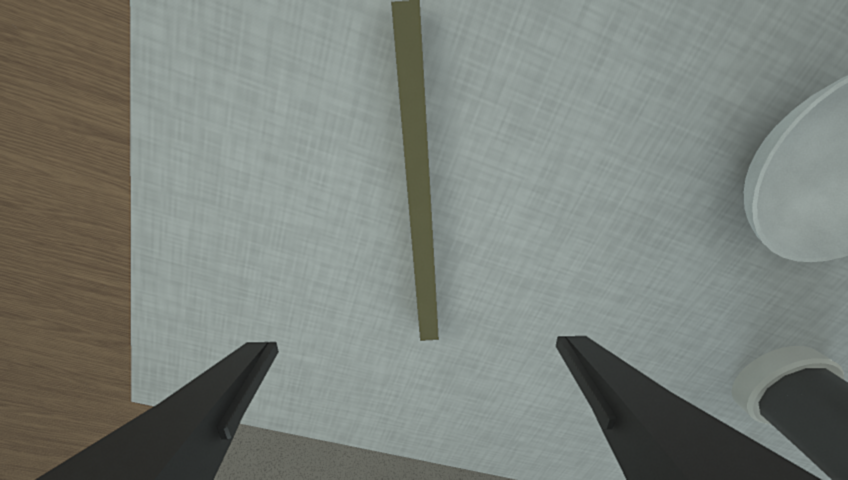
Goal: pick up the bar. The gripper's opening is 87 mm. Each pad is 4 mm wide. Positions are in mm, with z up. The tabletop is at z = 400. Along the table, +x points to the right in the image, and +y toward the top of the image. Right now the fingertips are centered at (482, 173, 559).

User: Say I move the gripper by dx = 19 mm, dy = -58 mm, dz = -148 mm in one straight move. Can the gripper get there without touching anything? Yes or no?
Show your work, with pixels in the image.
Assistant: Path of the gripper's tip: (418, 343) to (441, 273)
Height above the table: 159 mm to 11 mm
Nothing is in the way.
Answer: Yes

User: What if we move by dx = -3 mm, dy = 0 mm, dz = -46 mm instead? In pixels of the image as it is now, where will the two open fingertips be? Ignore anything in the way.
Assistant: (313, 273) and (507, 270)

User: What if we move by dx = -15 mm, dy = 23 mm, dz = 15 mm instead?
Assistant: (171, 313) and (534, 307)

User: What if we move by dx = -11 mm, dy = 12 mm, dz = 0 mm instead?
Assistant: (233, 315) and (525, 310)

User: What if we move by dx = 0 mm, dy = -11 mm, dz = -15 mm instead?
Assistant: (300, 340) and (534, 335)
